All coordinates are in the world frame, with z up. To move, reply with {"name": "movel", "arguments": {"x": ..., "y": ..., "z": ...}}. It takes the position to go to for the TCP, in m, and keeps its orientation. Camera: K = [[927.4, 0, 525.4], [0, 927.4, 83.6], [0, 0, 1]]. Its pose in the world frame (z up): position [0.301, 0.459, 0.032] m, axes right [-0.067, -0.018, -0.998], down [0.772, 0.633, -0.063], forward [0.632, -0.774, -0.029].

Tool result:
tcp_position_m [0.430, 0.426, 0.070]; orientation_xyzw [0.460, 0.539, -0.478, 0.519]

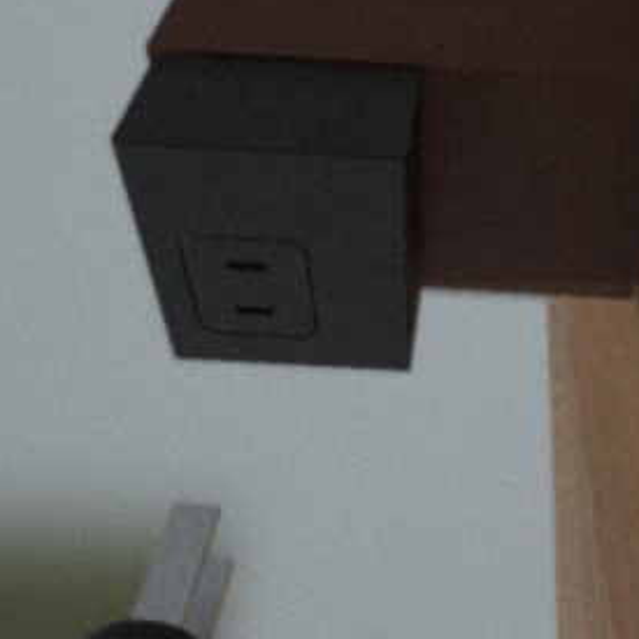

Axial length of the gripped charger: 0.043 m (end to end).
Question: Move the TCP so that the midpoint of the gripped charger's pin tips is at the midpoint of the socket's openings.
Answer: {"name": "movel", "arguments": {"x": 0.433, "y": 0.381, "z": 0.075}}
